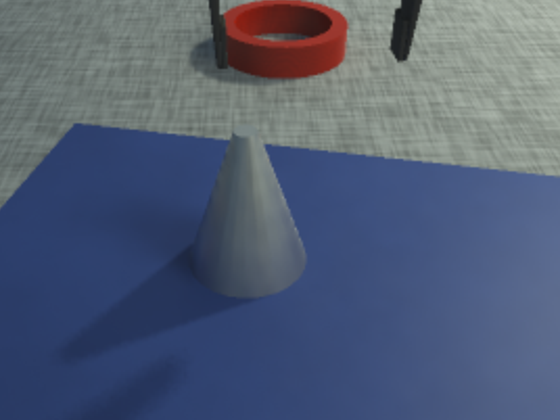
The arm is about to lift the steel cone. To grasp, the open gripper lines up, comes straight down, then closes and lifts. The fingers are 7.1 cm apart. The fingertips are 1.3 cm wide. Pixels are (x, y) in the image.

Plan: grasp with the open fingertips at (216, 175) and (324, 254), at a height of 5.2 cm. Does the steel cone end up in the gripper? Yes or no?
No
